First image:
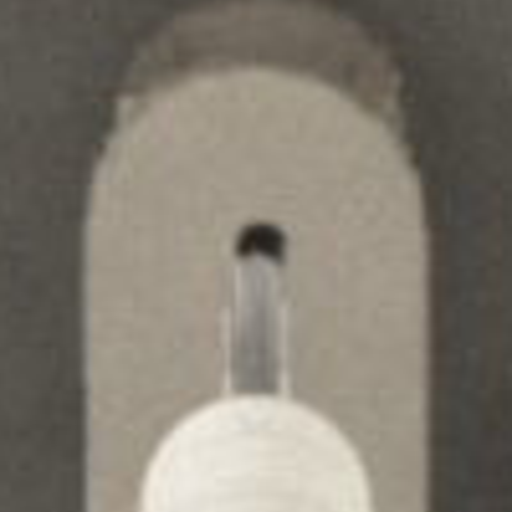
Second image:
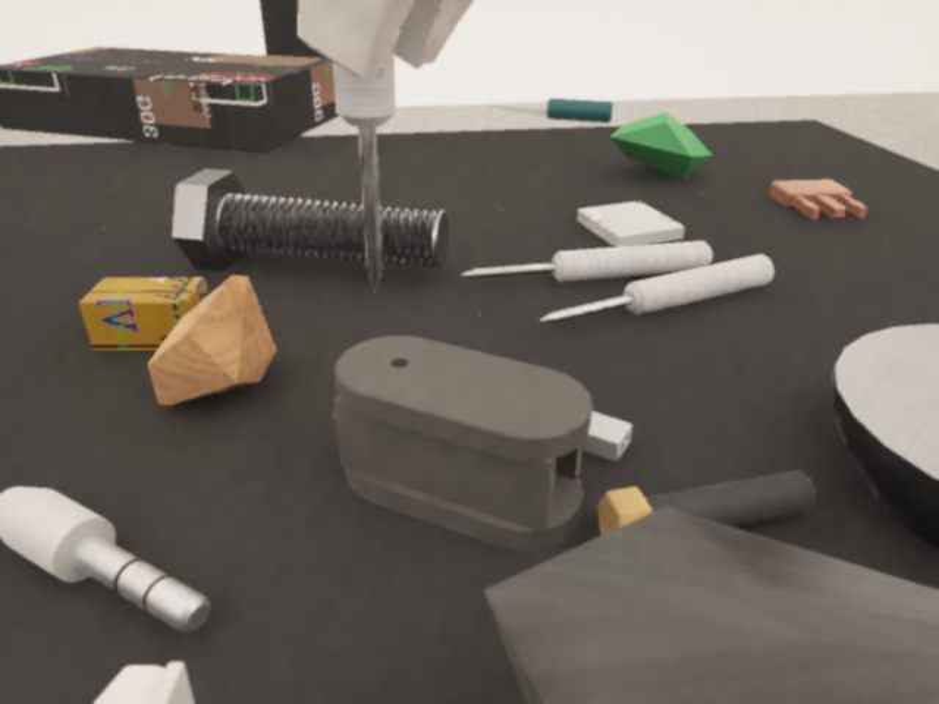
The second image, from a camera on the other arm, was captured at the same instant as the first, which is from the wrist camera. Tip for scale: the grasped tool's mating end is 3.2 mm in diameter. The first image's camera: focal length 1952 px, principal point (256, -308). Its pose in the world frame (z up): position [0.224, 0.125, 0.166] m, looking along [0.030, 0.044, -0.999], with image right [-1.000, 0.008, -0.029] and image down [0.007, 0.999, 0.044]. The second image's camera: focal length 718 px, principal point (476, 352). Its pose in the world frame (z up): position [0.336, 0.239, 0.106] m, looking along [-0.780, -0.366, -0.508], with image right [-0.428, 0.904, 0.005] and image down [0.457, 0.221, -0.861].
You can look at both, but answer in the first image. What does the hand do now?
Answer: Move the grasped tool 4.6 mm further from the camera. Then slide it straight in.
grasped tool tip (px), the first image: (255, 255)
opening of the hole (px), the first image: (261, 247)
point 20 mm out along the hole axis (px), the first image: (253, 354)
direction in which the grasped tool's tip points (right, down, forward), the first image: [0.00, -0.05, 1.00]
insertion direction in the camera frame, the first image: [0.03, -0.04, 1.00]
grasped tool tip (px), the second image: (375, 291)
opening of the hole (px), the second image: (399, 363)
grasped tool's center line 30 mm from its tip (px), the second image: (367, 137)
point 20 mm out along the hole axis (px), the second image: (394, 274)
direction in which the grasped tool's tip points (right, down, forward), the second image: [-0.02, 0.87, 0.49]
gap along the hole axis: 15.4 mm
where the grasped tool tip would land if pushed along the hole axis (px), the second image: (380, 357)
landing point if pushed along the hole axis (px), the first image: (262, 183)
